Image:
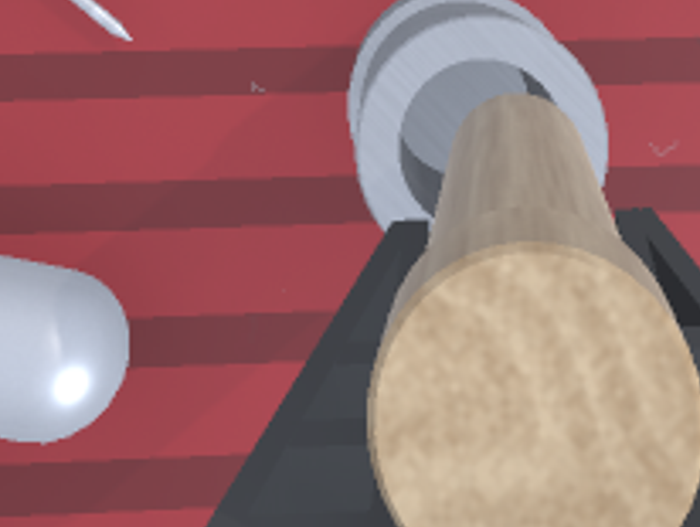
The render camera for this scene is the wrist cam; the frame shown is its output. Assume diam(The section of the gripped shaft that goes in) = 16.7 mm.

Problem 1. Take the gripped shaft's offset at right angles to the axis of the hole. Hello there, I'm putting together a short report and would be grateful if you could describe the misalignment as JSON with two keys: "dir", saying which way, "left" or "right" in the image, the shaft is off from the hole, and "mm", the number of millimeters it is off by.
{"dir": "right", "mm": 4.3}
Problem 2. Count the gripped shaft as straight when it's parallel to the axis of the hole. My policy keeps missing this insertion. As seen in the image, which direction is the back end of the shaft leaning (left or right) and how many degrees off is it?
Left, 6 degrees
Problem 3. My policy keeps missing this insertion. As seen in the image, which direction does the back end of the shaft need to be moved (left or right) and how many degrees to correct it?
Right, 6 degrees
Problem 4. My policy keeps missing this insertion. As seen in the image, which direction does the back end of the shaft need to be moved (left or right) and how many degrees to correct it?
Right, 6 degrees
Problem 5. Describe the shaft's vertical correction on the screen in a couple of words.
Move it up
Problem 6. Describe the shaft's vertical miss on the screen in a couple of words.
Too far down
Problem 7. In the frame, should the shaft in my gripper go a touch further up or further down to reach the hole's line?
up
